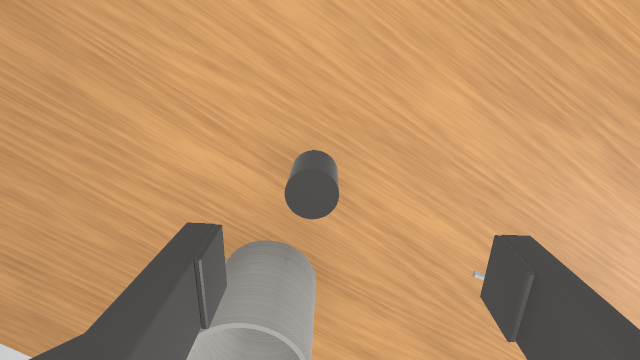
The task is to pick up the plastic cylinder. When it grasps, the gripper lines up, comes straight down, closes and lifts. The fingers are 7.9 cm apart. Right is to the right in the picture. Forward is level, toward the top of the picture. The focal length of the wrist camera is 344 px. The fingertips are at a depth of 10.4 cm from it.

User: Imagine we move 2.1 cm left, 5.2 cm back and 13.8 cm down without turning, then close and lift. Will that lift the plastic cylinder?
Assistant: No.

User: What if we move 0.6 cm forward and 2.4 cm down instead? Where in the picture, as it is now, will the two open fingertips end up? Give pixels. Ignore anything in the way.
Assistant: (242, 204) and (461, 213)

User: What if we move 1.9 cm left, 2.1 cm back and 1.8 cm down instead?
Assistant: (195, 274) and (405, 283)

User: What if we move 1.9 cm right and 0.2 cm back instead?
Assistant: (288, 261) and (549, 272)

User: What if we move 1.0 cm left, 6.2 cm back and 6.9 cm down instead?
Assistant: (253, 282) and (396, 287)

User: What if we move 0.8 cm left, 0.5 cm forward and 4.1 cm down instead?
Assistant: (231, 189) and (425, 197)

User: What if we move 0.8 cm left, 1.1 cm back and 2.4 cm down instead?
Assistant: (224, 244) and (432, 252)
